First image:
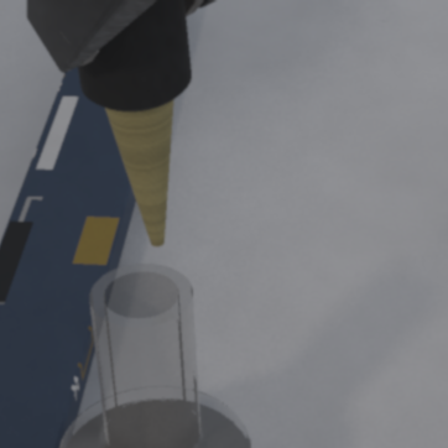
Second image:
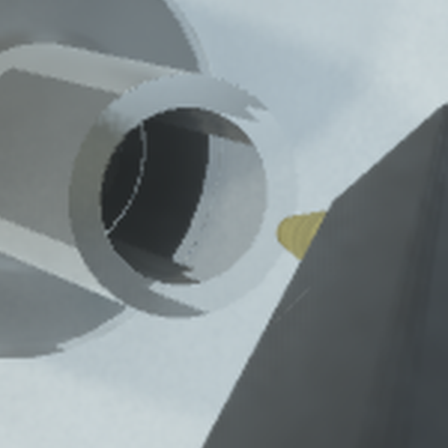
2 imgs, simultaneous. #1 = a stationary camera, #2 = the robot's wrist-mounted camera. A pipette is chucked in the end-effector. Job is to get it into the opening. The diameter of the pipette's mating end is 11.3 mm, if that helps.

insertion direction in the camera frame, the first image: [0.02, 0.75, 0.66]
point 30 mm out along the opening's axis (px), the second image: (371, 255)
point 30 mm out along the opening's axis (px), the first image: (127, 136)
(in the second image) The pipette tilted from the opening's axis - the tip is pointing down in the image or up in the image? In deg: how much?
down, 1°
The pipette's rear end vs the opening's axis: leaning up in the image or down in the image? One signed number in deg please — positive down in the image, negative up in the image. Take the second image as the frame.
-1
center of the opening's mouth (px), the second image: (185, 196)
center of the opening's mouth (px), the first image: (141, 294)
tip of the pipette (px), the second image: (292, 232)
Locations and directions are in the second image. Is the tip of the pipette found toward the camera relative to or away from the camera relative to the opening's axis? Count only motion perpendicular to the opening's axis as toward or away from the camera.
away
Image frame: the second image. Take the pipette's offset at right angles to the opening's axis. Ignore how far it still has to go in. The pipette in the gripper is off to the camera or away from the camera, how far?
Away from the camera, 5 mm.
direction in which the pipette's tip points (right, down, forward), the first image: [0.06, 0.73, 0.68]
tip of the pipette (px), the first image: (157, 242)
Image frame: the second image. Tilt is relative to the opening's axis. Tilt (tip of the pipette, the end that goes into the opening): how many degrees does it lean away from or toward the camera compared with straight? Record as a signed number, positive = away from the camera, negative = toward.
3°
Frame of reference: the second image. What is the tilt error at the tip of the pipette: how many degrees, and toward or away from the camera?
3° away from the camera
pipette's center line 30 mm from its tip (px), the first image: (136, 81)
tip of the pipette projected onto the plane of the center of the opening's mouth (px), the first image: (160, 278)
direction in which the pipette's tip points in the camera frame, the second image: [-0.40, -0.12, 0.91]
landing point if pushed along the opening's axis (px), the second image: (250, 219)
